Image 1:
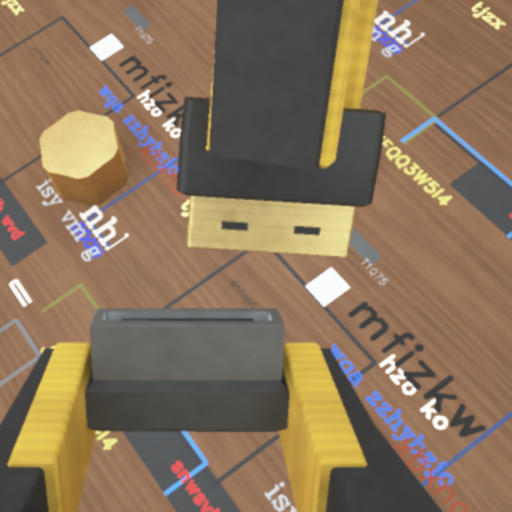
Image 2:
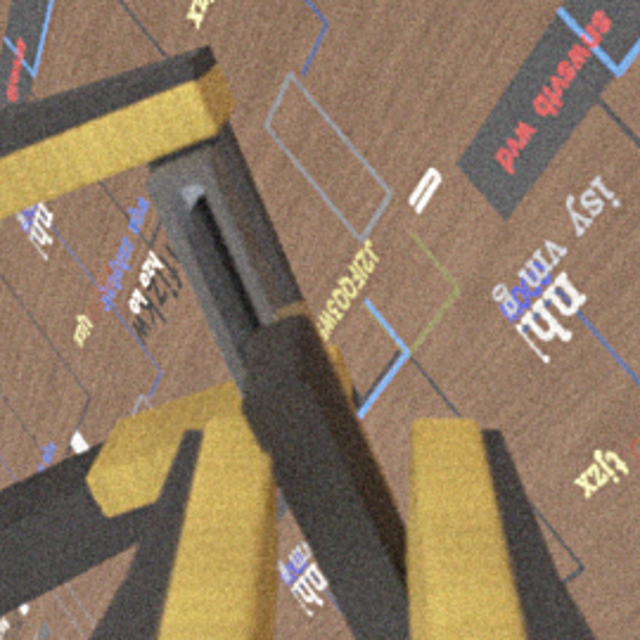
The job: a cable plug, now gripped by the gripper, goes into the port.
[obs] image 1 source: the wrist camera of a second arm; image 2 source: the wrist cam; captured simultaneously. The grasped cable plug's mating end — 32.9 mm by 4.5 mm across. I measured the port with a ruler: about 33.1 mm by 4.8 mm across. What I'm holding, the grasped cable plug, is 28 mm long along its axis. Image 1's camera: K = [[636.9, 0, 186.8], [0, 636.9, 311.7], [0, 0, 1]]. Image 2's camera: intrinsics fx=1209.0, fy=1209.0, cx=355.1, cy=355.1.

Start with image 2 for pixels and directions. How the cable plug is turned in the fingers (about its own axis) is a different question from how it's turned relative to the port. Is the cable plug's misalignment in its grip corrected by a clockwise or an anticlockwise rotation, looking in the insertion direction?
Clockwise
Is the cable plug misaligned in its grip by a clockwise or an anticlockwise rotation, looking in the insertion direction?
Anticlockwise
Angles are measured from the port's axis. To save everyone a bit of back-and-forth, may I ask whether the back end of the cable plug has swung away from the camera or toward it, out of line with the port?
Away
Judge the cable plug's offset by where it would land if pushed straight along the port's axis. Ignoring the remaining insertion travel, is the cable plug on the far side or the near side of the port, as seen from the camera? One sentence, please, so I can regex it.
It is on the far side.
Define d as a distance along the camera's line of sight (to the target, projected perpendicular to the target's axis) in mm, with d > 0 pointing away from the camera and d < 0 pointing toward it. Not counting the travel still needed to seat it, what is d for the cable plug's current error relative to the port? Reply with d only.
9.9
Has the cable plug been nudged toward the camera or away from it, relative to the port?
Away from it
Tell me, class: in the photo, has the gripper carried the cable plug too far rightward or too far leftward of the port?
It has carried it too far rightward.
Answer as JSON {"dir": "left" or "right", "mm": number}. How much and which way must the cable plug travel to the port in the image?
{"dir": "left", "mm": 15.7}
